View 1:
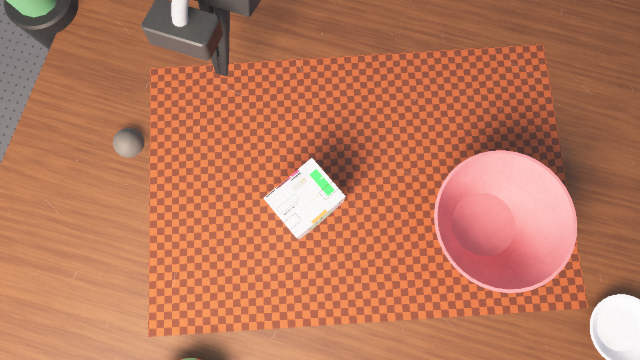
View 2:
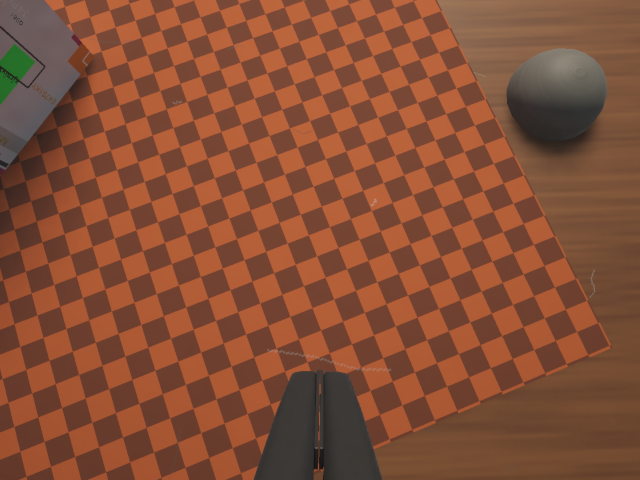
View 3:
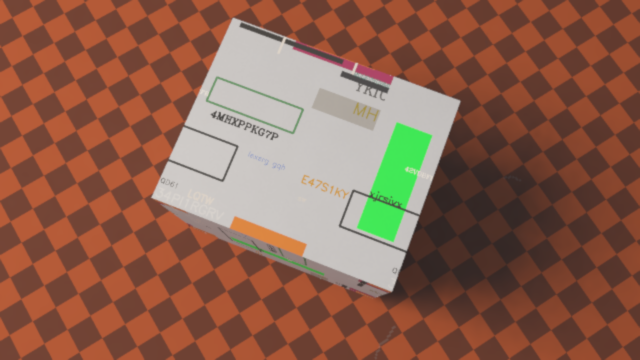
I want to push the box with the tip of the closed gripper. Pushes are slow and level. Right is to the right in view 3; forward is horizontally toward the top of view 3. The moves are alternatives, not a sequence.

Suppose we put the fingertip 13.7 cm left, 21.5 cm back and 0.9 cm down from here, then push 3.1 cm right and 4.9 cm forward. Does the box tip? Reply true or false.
false

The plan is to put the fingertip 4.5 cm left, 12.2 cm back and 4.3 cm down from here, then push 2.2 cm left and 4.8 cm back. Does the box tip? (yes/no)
no

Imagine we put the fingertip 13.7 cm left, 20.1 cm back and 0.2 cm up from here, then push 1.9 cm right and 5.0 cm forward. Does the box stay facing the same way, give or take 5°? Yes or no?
No
